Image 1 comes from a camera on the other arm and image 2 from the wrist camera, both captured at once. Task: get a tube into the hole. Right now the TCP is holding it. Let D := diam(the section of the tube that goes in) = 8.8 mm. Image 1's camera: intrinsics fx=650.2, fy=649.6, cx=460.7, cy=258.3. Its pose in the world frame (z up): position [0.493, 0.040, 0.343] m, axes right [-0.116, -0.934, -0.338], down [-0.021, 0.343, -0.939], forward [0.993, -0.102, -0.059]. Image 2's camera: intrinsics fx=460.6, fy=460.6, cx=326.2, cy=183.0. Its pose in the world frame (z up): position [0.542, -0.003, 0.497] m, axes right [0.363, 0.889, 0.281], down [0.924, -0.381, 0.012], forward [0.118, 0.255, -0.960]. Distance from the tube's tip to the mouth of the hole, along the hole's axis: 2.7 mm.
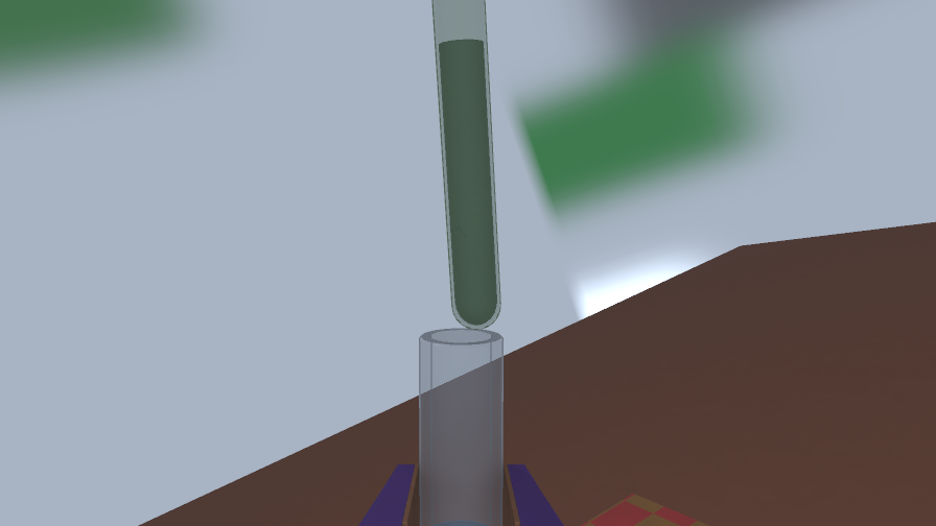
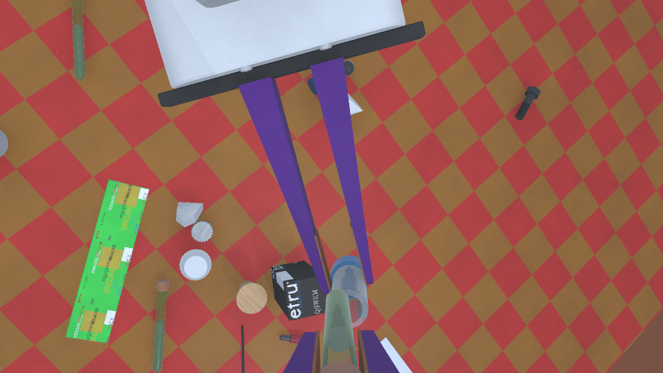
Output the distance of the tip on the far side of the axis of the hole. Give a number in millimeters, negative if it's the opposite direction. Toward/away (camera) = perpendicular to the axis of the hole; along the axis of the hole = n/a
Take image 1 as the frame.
-7
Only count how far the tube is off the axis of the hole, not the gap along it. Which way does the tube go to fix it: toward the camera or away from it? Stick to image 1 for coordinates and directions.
Away from the camera, 7 mm.
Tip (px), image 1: (477,328)
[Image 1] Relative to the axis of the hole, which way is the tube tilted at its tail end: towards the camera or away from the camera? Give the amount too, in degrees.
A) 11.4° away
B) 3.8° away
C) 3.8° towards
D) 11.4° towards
C
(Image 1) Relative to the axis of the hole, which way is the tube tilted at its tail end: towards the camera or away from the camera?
Towards
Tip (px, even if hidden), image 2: (337,297)
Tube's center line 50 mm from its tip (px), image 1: (460,36)
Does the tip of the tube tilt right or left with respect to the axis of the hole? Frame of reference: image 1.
Right
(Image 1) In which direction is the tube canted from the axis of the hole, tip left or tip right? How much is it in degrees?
Right, 3.4°
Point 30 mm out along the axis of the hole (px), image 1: (461,175)
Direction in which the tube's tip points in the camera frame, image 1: [0.06, 0.99, 0.15]
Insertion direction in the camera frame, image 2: [0.06, -0.07, 1.00]
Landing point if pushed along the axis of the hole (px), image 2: (337,295)
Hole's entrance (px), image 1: (461,336)
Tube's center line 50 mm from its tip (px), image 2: (338,340)
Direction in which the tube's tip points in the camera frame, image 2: [0.01, 0.00, 1.00]
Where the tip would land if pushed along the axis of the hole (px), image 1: (477,343)
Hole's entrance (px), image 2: (348,309)
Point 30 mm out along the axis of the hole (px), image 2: (347,340)
